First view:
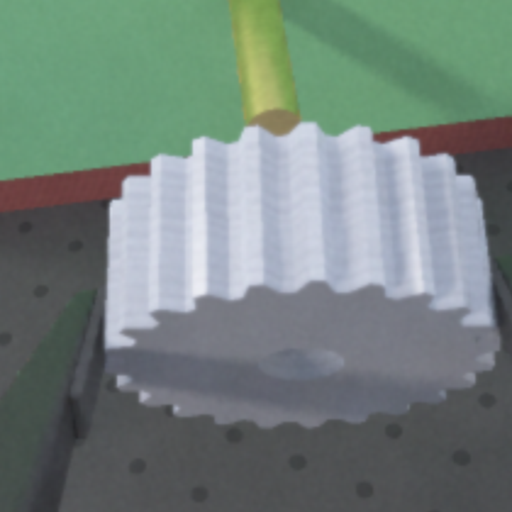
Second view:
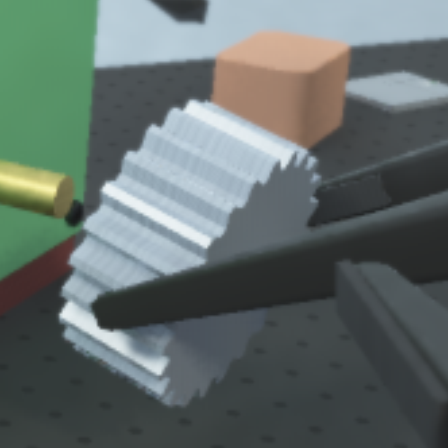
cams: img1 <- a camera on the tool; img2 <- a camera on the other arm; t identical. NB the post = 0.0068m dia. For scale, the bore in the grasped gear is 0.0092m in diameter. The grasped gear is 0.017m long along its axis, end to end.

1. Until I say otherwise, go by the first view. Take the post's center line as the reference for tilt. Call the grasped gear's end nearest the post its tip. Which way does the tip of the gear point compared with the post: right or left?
Right
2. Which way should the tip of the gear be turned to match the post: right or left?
Left
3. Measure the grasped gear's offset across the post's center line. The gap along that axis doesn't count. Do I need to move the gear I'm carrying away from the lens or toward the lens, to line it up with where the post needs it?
I need to move it toward the lens.
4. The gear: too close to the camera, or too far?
Too far
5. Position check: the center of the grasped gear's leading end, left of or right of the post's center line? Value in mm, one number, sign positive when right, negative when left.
0.7
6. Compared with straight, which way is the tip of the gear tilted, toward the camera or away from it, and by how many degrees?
Toward the camera, 13°
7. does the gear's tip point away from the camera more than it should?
no
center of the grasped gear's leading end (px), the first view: (294, 220)
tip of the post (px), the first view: (274, 129)
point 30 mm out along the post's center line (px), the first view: (306, 331)
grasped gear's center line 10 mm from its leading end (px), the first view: (298, 301)
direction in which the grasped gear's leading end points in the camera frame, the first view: [-0.02, -0.85, 0.52]
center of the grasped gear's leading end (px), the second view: (143, 226)
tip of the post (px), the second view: (64, 197)
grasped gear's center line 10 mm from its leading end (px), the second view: (200, 257)
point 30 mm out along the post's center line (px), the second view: (249, 242)
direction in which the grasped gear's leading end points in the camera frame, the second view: [-0.75, -0.43, 0.51]
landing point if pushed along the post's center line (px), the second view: (65, 207)
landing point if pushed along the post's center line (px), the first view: (281, 139)
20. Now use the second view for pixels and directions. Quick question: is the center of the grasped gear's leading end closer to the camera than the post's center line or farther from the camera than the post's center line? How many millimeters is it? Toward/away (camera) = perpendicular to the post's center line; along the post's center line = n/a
1.4 mm farther
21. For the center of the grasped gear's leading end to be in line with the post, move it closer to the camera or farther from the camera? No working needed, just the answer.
closer
